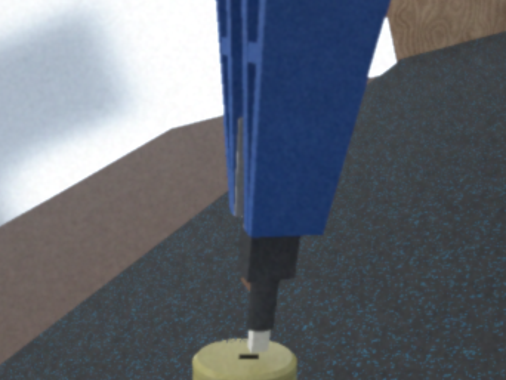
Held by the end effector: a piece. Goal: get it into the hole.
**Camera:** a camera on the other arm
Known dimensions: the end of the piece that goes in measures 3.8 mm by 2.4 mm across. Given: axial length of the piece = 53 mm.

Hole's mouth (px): [248, 356]
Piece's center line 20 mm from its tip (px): [266, 263]
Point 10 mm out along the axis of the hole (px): [248, 312]
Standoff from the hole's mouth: 1.9 mm
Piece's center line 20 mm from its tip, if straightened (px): [258, 256]
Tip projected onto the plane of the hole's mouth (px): [257, 357]
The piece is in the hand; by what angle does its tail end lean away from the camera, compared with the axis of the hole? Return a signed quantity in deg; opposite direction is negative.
-12
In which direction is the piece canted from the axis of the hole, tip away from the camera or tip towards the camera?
Away
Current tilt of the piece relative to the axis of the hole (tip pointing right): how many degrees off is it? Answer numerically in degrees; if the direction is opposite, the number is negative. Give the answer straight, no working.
-5
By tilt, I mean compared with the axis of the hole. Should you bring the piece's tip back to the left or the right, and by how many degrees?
The right, 5°
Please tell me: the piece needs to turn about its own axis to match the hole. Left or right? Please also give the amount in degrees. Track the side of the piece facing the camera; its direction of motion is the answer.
Unclear from this view: somewhere between 26 deg left and 13 deg right. I'd look again from closer, or from another side.
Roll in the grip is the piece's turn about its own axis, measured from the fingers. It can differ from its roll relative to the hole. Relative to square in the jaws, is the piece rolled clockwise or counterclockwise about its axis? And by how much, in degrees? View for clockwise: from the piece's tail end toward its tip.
Hard to tell from this view: somewhere between 20 deg clockwise and 19 deg counterclockwise. I'd look again from closer, or from another side.
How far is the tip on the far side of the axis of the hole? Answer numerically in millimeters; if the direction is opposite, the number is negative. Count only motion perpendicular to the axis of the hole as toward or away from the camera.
-0.4
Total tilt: 13 deg
